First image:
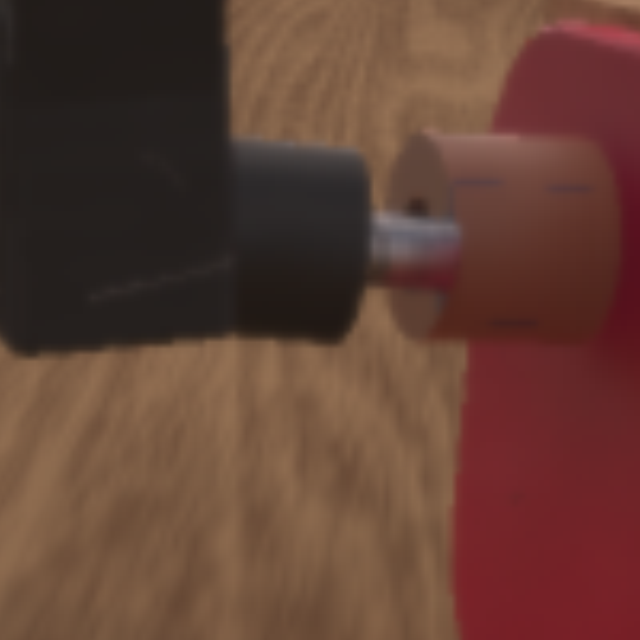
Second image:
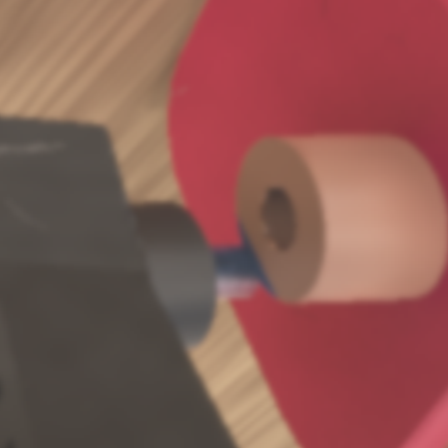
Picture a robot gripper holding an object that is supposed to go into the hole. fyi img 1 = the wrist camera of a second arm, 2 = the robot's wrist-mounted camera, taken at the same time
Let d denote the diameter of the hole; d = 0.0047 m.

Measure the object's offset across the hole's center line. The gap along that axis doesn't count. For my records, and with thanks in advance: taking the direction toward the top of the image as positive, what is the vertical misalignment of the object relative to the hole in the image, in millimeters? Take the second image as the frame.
-3.8 mm
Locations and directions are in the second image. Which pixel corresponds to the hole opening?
(278, 218)
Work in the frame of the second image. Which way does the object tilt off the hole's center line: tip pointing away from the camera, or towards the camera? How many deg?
away, 4 deg
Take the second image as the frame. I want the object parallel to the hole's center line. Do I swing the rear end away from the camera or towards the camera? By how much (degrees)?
away, 4 deg
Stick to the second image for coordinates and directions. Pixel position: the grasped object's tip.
(244, 269)
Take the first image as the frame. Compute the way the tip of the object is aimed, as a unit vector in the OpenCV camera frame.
[0.97, 0.09, 0.24]
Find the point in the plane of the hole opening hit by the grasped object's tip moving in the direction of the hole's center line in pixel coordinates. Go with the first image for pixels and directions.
(454, 257)
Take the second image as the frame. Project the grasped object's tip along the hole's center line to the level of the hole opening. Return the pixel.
(248, 269)
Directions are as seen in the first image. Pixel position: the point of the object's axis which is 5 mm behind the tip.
(364, 249)
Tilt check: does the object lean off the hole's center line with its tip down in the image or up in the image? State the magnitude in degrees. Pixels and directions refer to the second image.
up, 1 deg
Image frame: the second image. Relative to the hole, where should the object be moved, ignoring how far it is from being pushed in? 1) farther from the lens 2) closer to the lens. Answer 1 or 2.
2
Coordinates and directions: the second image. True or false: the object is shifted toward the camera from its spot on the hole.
False
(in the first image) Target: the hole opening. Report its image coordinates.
(416, 236)
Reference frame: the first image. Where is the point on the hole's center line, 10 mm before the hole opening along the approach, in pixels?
(251, 231)
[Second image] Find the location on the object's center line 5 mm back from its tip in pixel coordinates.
(189, 272)
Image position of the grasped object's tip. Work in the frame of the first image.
(449, 257)
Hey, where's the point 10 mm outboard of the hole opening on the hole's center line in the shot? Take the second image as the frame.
(158, 220)
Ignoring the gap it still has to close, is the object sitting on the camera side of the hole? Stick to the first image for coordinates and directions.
Yes
